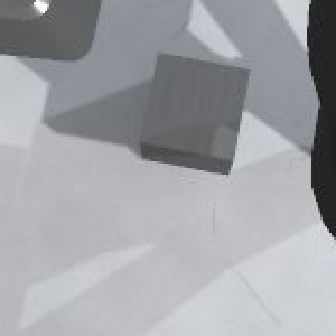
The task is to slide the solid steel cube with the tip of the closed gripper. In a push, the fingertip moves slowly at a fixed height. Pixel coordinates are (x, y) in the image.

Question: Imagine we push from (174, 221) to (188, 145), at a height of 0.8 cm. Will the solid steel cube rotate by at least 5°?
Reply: No.
